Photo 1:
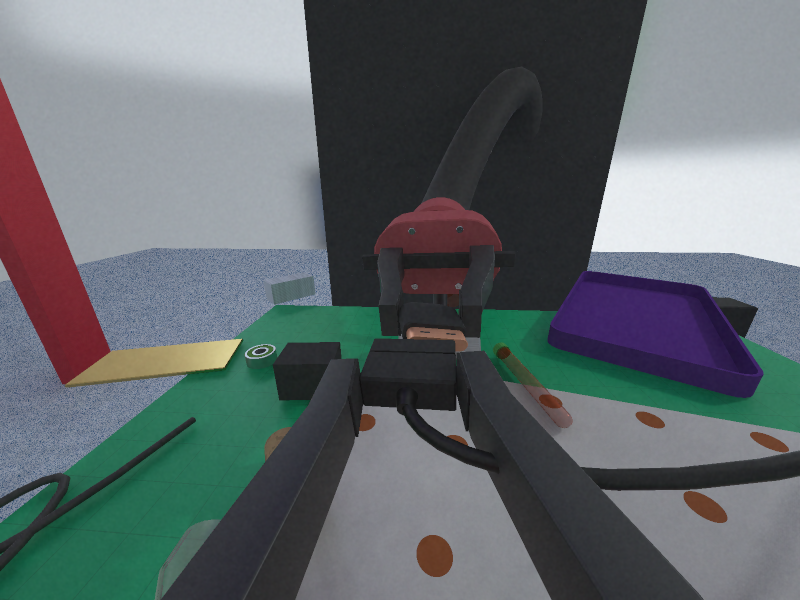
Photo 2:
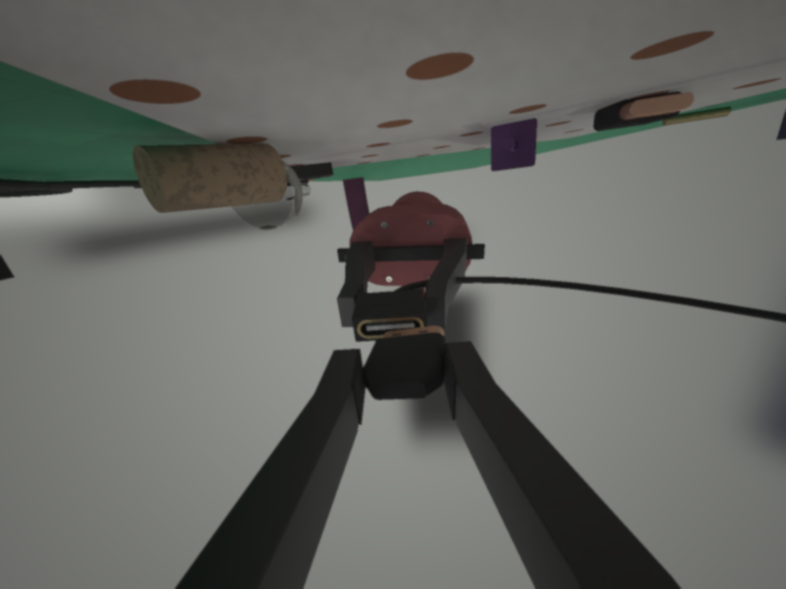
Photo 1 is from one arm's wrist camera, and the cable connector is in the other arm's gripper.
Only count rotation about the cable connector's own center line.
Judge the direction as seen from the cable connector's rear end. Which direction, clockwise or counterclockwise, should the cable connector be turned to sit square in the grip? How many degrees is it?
clockwise, 12°

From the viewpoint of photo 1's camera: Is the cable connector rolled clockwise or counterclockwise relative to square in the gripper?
clockwise

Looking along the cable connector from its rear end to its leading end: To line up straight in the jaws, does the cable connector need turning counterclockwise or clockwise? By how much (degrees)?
clockwise, 12°
